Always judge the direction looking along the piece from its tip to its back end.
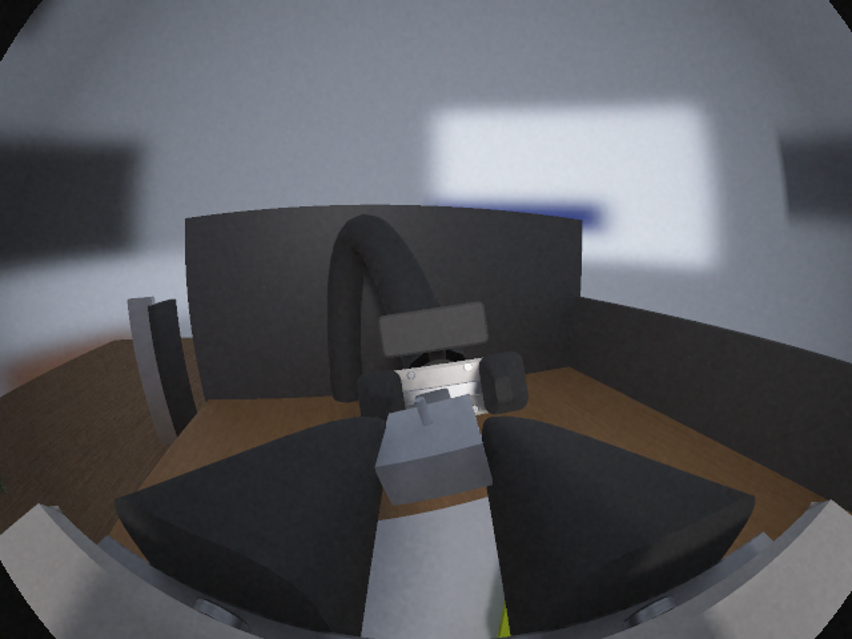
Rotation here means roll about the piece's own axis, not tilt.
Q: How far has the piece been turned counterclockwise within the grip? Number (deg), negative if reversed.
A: -16
